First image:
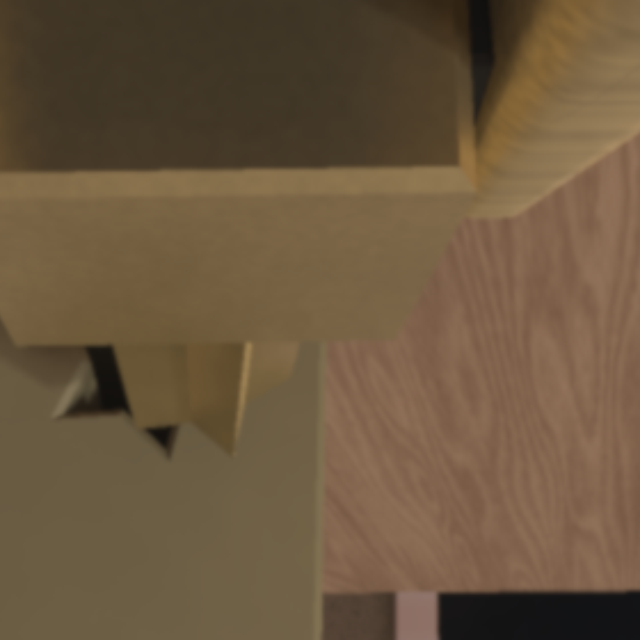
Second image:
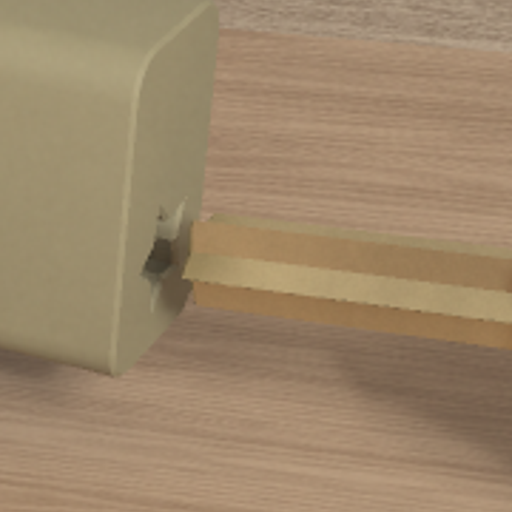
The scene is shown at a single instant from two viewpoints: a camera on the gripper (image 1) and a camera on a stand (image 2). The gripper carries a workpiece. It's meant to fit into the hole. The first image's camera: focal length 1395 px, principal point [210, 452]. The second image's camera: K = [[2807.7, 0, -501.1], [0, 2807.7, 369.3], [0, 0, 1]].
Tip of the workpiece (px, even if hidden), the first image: [205, 380]
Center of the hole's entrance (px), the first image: [141, 362]
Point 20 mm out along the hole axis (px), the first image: [133, 308]
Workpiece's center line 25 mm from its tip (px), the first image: [204, 332]
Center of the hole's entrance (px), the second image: [162, 253]
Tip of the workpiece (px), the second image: [195, 255]
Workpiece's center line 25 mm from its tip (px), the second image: [307, 270]
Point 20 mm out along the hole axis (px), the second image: [249, 272]
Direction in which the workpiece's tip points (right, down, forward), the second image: [-0.83, -0.15, 0.54]
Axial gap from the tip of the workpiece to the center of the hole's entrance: 10.4 mm
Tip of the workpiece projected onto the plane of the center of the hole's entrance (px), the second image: [149, 245]
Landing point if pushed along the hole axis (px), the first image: [205, 405]

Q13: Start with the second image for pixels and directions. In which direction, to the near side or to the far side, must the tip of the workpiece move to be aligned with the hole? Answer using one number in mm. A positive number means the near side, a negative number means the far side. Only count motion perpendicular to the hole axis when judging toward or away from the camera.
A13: -10.8

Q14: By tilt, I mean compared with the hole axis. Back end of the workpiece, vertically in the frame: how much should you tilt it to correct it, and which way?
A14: 5°, down

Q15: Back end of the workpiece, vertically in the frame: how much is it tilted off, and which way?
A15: 5°, up

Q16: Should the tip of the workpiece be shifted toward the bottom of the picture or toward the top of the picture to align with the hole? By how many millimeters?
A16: 1.0 mm down

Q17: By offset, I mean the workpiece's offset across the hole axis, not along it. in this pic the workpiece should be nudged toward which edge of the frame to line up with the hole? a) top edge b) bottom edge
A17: b

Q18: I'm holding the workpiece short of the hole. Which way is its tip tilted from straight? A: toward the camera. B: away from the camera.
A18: B

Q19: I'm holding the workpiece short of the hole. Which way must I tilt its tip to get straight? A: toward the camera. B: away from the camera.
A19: A

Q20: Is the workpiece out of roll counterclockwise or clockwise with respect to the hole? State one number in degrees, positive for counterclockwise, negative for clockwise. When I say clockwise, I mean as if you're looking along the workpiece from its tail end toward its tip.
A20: 3
